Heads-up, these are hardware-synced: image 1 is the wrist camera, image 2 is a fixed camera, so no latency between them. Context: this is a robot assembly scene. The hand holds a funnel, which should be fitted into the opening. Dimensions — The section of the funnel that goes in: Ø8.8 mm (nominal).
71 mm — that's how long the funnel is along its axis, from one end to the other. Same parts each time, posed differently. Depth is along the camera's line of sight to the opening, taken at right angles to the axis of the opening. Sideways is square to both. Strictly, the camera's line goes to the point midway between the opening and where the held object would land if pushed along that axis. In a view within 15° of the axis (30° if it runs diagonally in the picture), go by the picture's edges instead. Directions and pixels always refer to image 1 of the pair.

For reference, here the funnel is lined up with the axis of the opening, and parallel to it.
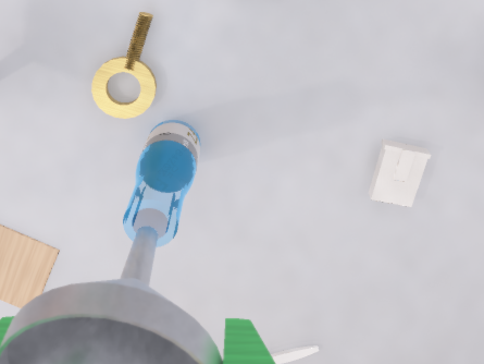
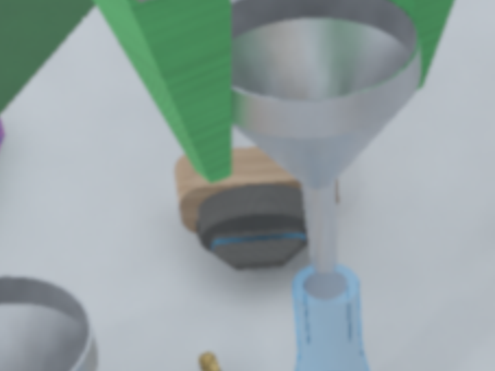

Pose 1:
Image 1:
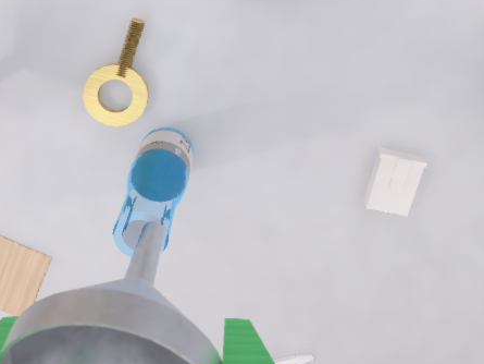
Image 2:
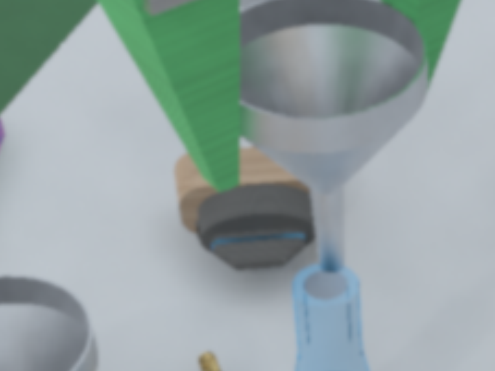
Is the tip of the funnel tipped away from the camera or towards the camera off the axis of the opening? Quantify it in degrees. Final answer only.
2.9° towards

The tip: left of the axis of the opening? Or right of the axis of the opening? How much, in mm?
3.6 mm right

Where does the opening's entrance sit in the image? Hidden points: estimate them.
(140, 236)

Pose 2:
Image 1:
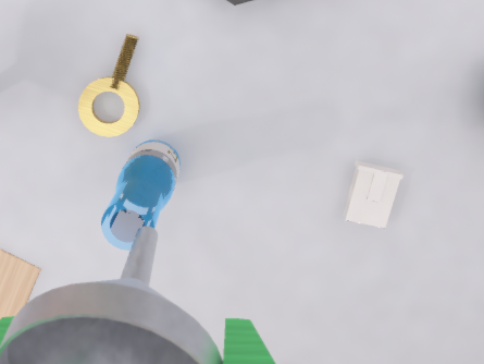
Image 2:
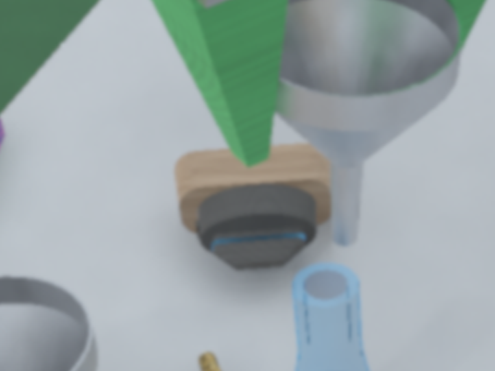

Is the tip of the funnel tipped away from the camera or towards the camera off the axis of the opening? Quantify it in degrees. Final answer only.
6.4° towards

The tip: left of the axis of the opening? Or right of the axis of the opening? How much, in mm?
7.2 mm right

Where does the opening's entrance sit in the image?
(127, 226)

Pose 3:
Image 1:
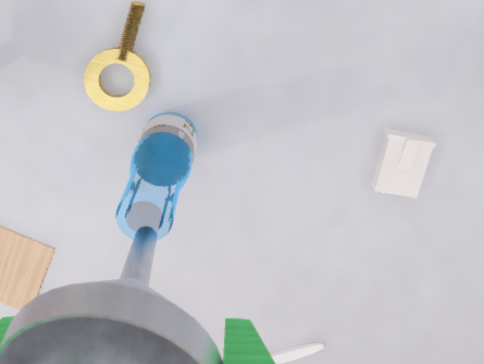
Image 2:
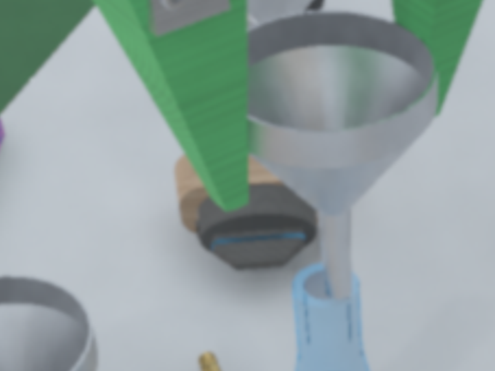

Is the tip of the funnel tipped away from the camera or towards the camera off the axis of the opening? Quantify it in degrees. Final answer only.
0.0°

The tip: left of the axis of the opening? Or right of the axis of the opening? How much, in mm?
2.2 mm right

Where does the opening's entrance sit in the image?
(144, 217)
